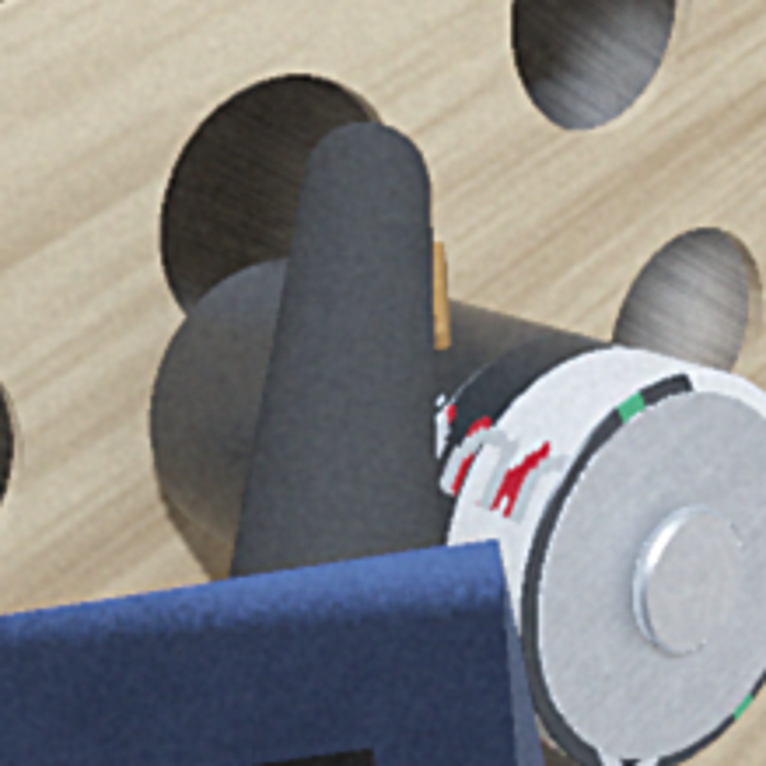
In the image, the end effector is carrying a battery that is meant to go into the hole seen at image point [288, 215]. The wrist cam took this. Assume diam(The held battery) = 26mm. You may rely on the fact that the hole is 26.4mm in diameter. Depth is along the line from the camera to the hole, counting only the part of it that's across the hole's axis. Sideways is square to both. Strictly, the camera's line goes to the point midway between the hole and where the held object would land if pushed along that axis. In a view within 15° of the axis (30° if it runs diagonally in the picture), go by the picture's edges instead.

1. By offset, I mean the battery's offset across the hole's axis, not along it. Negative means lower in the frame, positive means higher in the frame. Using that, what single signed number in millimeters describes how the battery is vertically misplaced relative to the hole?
-15 mm

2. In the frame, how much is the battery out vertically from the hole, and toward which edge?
15 mm, toward the bottom edge

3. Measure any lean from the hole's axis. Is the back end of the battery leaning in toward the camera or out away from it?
toward

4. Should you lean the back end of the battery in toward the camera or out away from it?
away

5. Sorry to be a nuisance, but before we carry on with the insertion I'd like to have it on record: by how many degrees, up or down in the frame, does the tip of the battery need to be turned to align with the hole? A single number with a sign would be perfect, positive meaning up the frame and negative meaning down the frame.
+4°

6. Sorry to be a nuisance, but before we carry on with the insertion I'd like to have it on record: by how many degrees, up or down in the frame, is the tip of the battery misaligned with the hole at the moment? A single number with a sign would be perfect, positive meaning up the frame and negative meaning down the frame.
-4°

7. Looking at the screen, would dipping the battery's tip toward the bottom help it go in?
No
